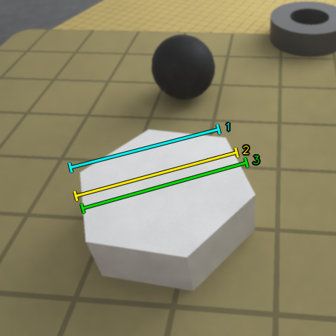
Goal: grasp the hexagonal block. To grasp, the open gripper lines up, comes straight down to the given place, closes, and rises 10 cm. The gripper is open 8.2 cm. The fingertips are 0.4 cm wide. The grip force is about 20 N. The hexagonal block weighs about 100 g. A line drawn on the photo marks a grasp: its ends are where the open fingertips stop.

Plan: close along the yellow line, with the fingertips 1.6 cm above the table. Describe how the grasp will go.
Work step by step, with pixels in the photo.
Open fingertips: [75, 196] and [236, 152]
Way in: clear.
The fingers overlap it by 0.9 cm from their tips.
Width at the pads: 7.2 cm
Once gripped, the pads press on it head-on.
Weight: about 100 g
Center of mass: [168, 201], 1.7 cm horizontally from the middle of where it's gripped
The pads can hold that.
Answer: It's held firmly, and lifts cleanly.
